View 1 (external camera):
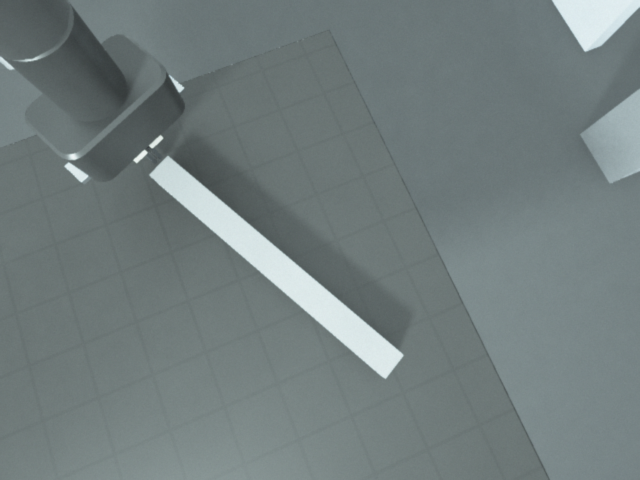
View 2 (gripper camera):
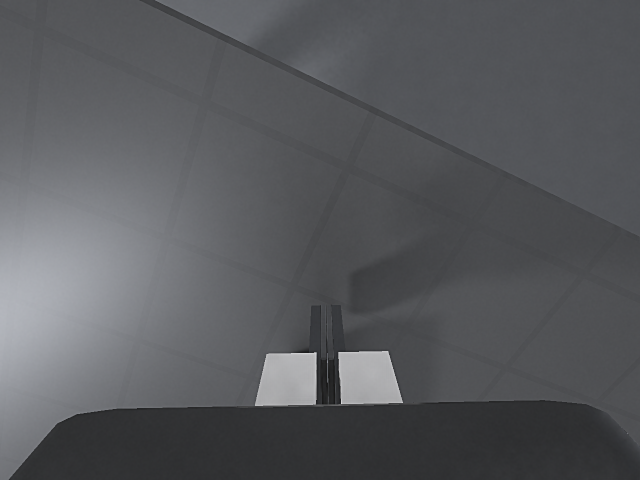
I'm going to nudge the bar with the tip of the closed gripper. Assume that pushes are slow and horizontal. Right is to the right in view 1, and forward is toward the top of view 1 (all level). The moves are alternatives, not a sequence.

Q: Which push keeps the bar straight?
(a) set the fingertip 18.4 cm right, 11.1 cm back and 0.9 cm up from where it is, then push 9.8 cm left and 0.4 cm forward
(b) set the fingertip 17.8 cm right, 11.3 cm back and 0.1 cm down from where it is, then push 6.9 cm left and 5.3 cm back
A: (a)

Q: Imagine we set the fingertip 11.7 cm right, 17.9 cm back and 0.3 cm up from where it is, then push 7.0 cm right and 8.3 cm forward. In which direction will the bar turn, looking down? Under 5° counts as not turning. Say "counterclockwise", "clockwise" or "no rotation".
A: counterclockwise

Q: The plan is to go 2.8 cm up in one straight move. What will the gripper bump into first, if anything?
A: Nothing

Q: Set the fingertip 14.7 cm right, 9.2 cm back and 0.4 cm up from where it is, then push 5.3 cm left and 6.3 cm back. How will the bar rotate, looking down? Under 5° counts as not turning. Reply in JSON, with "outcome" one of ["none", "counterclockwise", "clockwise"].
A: {"outcome": "clockwise"}

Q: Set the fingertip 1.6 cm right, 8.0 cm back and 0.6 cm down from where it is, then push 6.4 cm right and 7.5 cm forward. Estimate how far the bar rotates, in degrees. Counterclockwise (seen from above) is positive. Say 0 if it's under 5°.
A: -24

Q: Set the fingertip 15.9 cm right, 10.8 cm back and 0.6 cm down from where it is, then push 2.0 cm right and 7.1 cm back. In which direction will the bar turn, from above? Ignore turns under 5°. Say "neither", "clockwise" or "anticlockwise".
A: clockwise

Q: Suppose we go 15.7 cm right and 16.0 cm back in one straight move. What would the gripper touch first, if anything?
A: The bar

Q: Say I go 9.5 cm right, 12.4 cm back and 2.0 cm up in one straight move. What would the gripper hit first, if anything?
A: The bar
